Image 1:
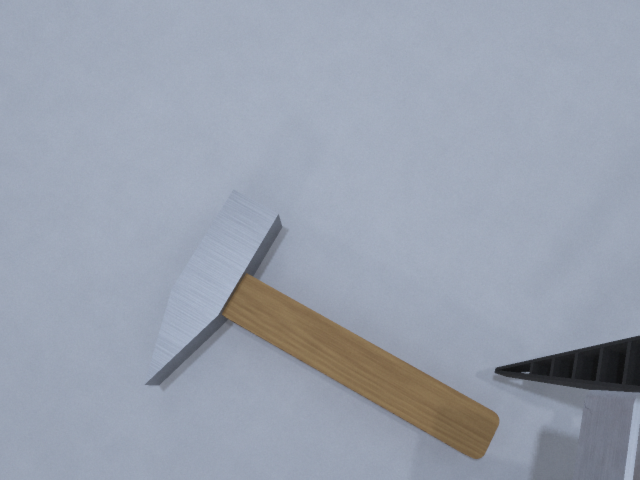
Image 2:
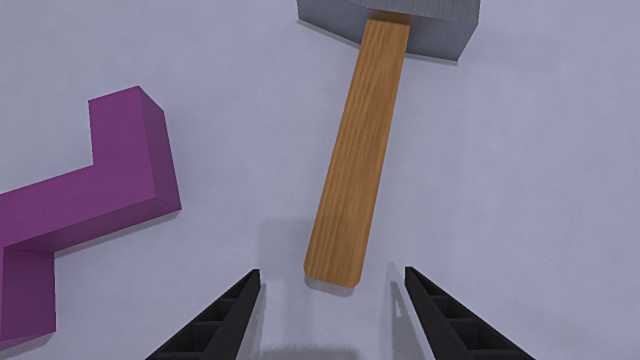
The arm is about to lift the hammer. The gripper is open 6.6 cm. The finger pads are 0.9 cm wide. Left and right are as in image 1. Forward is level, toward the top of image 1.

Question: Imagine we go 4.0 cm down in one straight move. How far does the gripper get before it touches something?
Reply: About 2.5 cm
